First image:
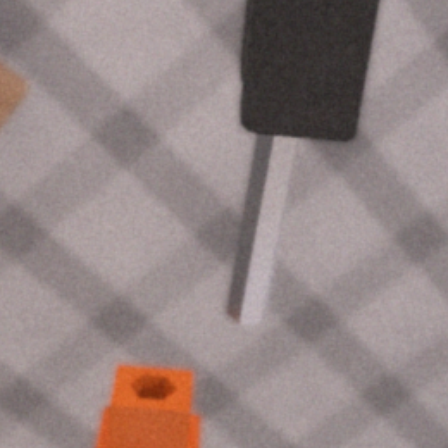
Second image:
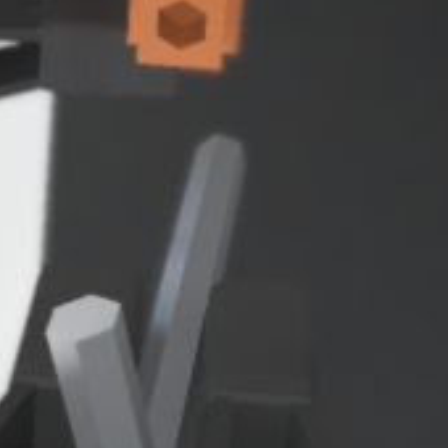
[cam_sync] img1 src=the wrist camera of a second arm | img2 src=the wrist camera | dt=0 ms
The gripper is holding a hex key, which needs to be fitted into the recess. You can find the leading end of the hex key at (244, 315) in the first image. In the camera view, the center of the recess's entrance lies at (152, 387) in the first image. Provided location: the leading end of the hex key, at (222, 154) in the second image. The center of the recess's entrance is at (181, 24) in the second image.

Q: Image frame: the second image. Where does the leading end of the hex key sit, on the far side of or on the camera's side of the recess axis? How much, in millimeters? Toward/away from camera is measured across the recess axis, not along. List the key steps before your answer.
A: The second image: tip at (222, 154), recess at (181, 24)
The first image: tip at (244, 315), recess at (152, 387)
Let g be the gap along the axis, d the offset away from the second image's camera, and s the offset to the right in the second image
s ≈ 5.2 mm
In the second image it looks 11.3 mm out along the axis: 0.41 g + 0.91 d - 0.04 s = 11.3
In the first image it looks 8.7 mm out along the axis: 0.82 g - 0.04 d + 0.57 s = 8.7
Solving: g = 7.4 mm, d = 9.3 mm
So: far side, 9.3 mm
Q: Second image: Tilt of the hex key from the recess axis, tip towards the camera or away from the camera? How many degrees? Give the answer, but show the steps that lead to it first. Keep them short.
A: If it were straight, the hex key would be seen about 29° from end-on
It's seen about 32° from end-on
Its back end leans 32 - 29 = 3° away from the camera, so its tip points towards the camera
So: towards, 3°
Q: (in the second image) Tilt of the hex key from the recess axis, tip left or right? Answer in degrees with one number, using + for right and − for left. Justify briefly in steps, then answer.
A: Tip at (222, 154)
30 mm back along its center line: (174, 356)
If it were straight, that would be at (205, 344)
The difference has a component of 29.3 px left
At about 13.28 px/mm, that's 29.3 / 13.28 = 2.2 mm
Its back end leans asin(2.2 / 30) = 4° that way, so its tip points right
So: 4
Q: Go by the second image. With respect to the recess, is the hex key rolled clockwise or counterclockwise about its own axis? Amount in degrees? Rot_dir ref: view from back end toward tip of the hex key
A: counterclockwise, 13°
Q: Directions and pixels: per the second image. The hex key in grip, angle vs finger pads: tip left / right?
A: right
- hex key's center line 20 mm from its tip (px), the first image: (275, 153)
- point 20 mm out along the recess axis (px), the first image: (165, 223)
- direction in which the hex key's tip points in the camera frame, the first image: [-0.15, 0.81, 0.57]
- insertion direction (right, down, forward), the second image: [-0.01, -0.43, 0.90]
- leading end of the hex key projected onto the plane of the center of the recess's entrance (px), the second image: (225, 118)
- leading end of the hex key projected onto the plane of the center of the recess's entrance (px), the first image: (237, 370)
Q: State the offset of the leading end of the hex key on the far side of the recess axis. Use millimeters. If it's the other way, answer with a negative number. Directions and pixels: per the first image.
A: 5.1
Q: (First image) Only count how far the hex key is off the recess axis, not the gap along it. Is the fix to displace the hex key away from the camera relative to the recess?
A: No
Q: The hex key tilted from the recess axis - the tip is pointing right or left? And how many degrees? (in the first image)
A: left, 3°
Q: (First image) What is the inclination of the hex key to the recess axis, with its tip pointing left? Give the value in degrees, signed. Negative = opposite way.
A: 3
